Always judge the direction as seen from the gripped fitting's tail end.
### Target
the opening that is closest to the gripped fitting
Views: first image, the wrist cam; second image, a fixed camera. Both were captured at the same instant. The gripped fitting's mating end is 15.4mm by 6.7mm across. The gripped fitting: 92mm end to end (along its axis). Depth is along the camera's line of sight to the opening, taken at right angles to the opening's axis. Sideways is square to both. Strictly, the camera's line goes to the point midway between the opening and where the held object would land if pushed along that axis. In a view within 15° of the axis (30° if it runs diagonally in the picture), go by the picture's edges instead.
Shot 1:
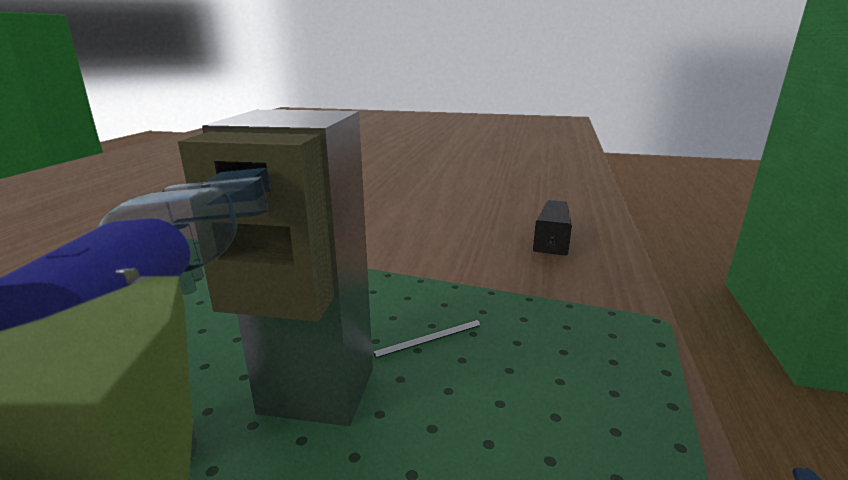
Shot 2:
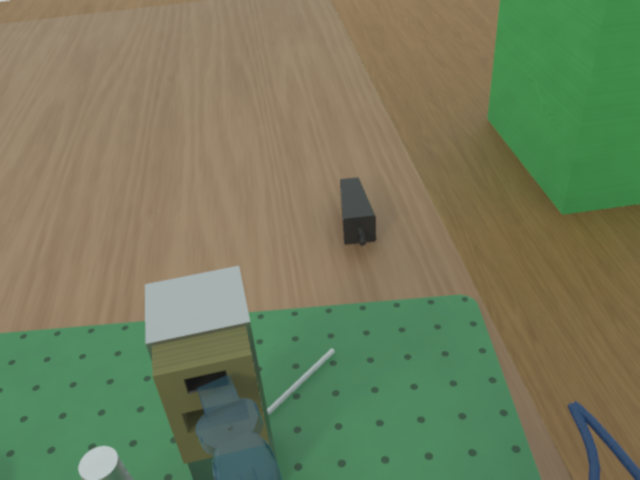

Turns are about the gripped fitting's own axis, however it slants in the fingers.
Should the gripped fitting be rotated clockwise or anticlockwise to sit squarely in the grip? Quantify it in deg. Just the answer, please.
clockwise, 6 deg
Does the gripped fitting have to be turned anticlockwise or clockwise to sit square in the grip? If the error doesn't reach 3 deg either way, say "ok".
clockwise
